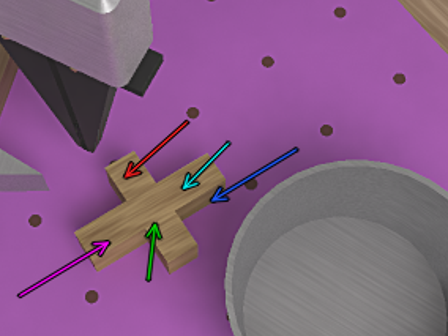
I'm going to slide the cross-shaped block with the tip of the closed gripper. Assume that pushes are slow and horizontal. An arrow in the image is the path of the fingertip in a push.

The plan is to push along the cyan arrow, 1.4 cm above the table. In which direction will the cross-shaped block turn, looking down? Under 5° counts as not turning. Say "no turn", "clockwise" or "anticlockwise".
no turn
